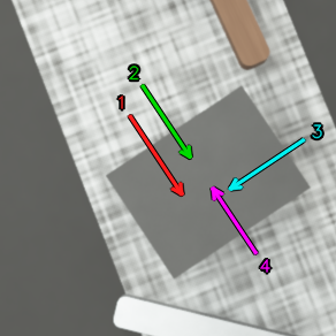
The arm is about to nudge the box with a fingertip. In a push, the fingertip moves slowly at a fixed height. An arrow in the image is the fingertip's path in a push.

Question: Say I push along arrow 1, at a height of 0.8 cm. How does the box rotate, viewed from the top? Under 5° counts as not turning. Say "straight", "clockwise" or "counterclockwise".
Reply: counterclockwise
